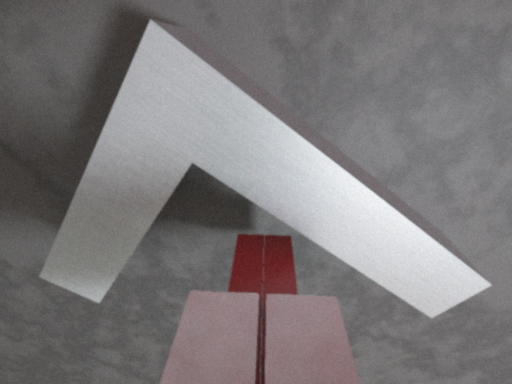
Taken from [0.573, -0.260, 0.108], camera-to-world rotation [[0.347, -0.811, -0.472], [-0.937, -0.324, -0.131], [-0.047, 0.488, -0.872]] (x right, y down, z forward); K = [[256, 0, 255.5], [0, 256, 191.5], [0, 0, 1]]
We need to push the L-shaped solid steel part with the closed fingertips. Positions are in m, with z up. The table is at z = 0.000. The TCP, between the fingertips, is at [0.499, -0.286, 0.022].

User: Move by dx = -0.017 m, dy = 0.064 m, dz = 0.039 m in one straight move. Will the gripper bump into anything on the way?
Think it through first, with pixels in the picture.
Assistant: Path of the gripper's tip: [263, 251] to [45, 316]
Height above the table: 0.022 m to 0.061 m
Nothing is in the way.
Answer: No

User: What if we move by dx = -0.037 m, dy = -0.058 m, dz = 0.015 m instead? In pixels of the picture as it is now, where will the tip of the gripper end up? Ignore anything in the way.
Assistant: [347, 360]

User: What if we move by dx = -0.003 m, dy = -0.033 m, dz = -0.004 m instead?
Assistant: [325, 269]

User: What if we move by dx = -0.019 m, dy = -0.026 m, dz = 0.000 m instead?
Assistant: [298, 294]

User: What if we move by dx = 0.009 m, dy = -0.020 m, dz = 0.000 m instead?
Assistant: [313, 250]

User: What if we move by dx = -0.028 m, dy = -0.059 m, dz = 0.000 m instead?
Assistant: [350, 322]

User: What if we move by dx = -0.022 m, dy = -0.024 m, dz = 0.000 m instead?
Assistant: [291, 297]
